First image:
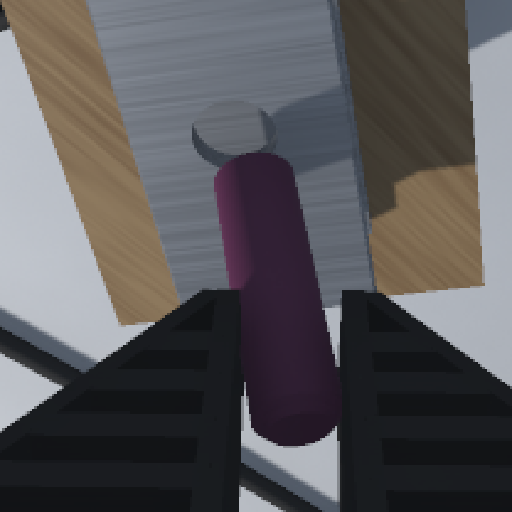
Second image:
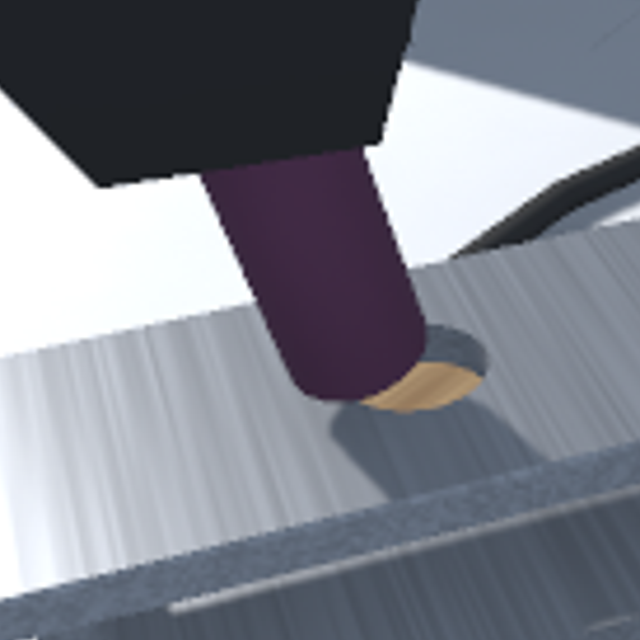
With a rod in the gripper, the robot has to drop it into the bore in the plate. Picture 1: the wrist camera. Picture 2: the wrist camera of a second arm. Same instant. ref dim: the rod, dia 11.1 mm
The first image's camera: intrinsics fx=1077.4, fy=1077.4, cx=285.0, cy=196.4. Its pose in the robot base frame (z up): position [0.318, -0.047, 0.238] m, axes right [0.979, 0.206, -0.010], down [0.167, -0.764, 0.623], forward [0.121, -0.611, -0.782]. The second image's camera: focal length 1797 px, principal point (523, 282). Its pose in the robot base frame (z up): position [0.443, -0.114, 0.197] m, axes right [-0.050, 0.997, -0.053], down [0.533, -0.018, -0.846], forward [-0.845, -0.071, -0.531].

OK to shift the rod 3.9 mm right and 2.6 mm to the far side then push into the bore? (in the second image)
Not yet. Tilt the rod's back end 10.9° right and 10.2° to the far side, pivoting on its tip. Then make that move, and slide it straight in.
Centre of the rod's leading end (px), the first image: (252, 171)
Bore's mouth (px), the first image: (234, 136)
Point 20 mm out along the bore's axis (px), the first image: (226, 230)
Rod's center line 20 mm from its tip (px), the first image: (274, 288)
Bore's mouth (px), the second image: (414, 366)
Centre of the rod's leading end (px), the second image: (363, 361)
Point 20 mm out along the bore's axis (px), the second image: (390, 138)
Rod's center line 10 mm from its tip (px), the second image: (324, 267)
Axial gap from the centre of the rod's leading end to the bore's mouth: 2.7 mm
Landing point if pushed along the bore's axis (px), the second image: (366, 390)
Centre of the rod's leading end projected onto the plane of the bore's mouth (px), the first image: (253, 159)
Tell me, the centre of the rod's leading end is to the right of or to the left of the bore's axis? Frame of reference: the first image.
Right
